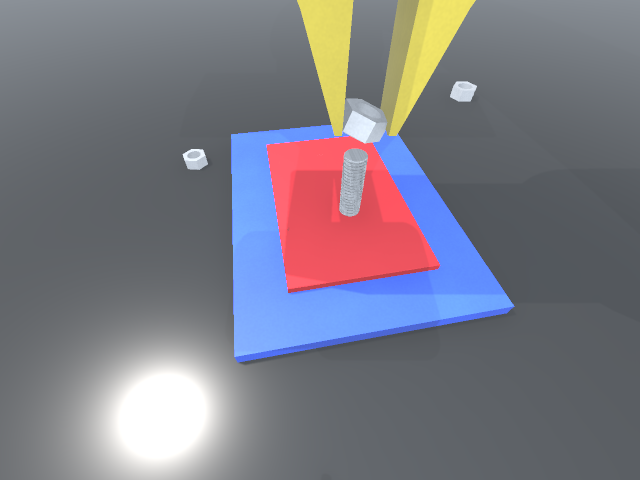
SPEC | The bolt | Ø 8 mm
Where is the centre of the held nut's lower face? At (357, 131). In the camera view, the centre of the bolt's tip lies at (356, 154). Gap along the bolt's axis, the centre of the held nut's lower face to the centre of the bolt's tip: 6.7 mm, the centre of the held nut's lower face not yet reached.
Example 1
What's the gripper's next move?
Swing the held nut's top 20 deg left and 7 deg towards the camera, pivoting on its bottom. Move the held nut 2.7 mm towards the camera. Then slide it straight on.

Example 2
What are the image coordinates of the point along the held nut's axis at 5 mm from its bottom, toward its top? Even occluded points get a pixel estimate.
(365, 115)

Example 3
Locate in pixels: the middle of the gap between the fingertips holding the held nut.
(362, 123)

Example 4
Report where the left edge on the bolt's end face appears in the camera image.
(344, 153)

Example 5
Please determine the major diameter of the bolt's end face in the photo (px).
24

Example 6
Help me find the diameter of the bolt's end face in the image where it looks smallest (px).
14

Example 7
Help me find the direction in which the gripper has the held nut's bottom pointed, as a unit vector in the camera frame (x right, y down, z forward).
[-0.36, 0.64, 0.68]

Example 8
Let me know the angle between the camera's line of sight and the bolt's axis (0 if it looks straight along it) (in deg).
57

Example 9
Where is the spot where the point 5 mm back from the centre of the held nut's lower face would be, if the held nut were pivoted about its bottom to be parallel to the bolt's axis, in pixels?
(359, 115)
